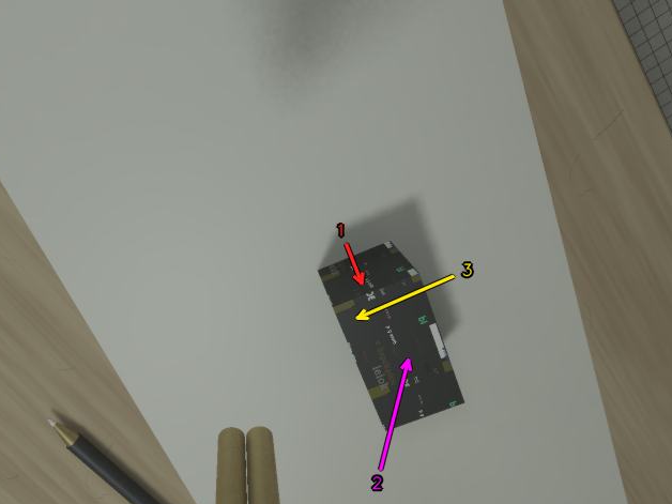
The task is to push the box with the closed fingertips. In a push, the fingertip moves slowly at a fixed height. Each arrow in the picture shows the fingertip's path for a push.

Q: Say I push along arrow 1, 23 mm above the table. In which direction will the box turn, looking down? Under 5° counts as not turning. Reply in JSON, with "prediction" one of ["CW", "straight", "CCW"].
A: {"prediction": "straight"}
